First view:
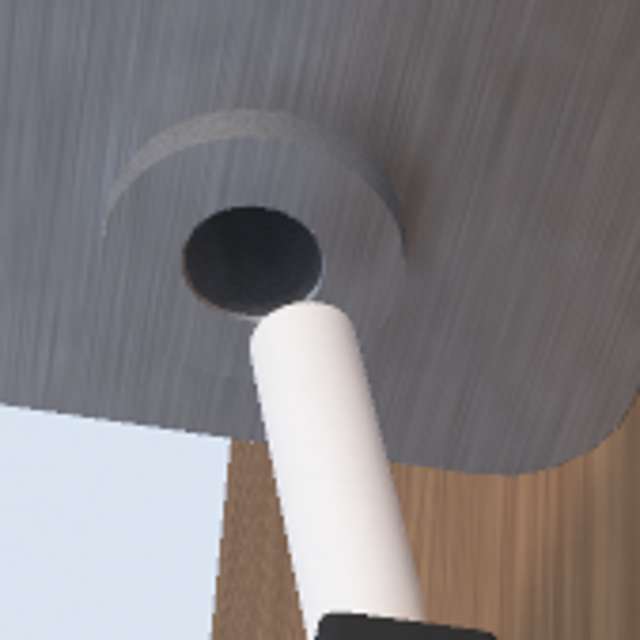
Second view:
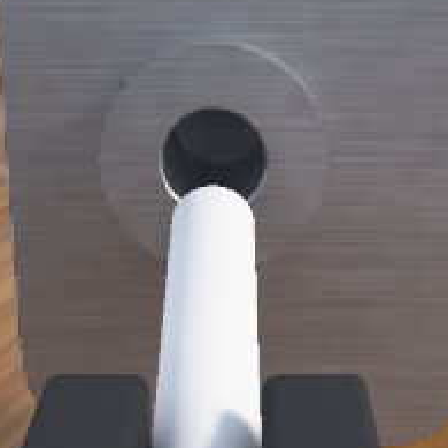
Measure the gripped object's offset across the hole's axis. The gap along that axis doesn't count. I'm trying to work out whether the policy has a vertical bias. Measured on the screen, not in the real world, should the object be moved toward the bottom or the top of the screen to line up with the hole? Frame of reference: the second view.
Top

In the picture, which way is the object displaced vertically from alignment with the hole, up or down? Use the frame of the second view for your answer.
Down

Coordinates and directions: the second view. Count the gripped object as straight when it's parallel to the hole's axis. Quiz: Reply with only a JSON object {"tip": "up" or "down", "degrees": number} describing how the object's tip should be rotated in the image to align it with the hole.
{"tip": "down", "degrees": 9.9}

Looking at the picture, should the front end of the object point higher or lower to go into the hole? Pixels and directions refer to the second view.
lower

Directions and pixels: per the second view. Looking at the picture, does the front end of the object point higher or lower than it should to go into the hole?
higher
